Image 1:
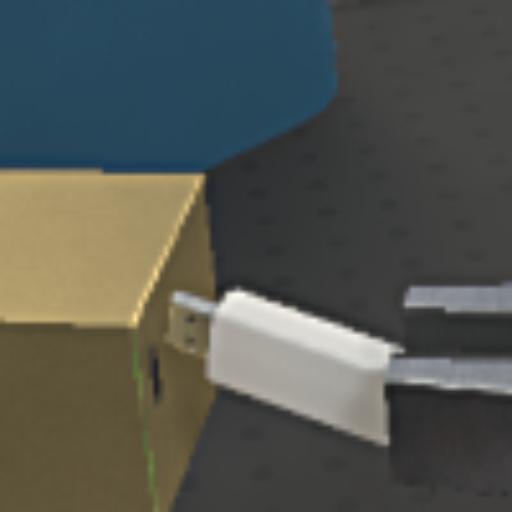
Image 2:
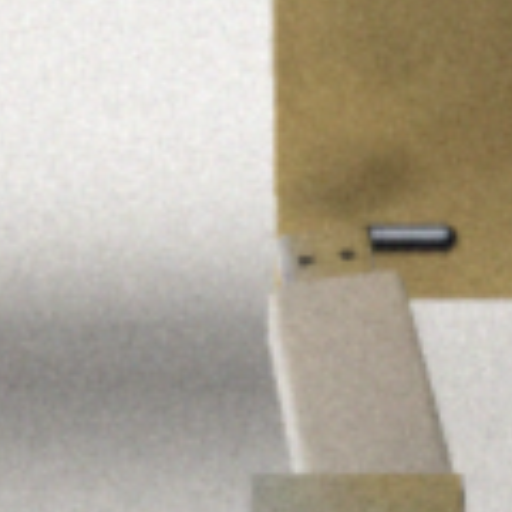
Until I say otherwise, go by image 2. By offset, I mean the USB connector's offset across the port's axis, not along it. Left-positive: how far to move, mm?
-8 mm

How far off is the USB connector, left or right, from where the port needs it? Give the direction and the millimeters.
8 mm left

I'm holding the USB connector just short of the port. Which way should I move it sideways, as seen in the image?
Right.

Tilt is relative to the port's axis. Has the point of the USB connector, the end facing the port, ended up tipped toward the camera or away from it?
Toward the camera

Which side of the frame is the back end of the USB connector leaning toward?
Right

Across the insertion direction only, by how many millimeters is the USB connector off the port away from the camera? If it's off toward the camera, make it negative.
-2 mm

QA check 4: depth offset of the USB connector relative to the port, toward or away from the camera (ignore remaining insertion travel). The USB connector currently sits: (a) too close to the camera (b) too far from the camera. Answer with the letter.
a
